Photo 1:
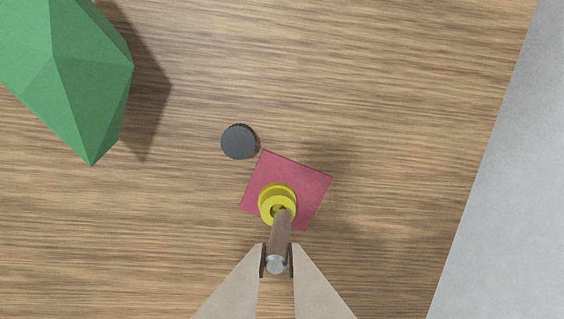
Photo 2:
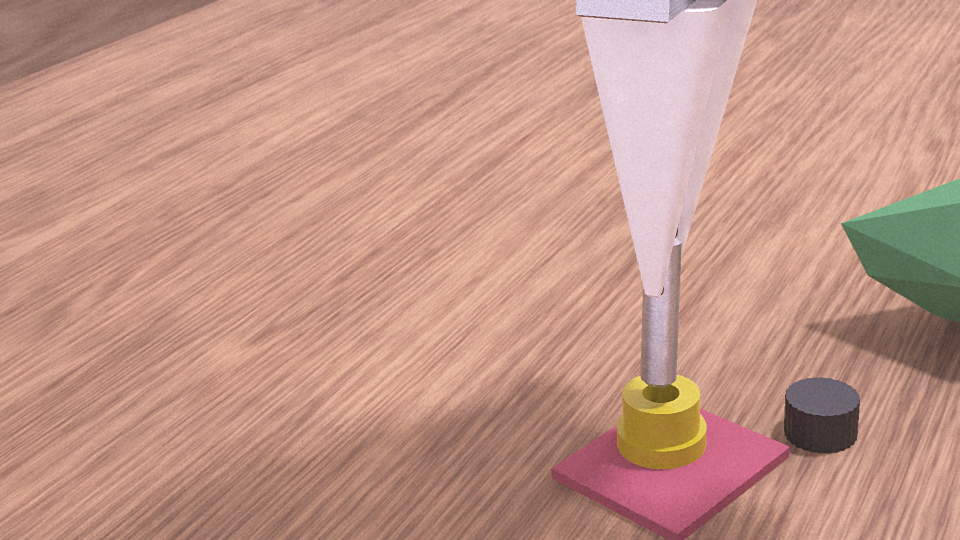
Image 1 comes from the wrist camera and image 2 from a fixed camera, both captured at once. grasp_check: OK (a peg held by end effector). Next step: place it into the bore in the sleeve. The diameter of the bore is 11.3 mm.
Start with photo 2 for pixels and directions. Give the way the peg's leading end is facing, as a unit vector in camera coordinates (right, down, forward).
[0.02, 0.95, 0.31]

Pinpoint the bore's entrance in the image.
(660, 392)

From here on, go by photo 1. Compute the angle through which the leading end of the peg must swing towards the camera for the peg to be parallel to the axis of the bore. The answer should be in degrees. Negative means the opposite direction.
1

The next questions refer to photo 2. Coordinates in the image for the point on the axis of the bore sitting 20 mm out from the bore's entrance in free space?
(660, 335)

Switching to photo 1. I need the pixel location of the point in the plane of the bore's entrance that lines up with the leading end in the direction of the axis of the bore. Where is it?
(282, 211)

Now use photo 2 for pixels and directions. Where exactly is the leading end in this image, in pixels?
(658, 382)

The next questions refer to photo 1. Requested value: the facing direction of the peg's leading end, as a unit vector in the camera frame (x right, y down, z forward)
[0.08, -0.27, 0.96]

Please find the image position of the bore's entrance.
(278, 211)

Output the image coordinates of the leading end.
(283, 215)

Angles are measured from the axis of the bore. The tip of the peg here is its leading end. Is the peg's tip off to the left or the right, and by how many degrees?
The right, 9°

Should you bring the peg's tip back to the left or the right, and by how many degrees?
The left, 9°

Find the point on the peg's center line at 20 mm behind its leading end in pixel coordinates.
(280, 233)

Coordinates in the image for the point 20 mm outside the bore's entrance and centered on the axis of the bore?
(279, 228)

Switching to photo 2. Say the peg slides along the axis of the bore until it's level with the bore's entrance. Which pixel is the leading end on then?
(658, 397)

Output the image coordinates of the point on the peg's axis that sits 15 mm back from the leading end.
(659, 335)
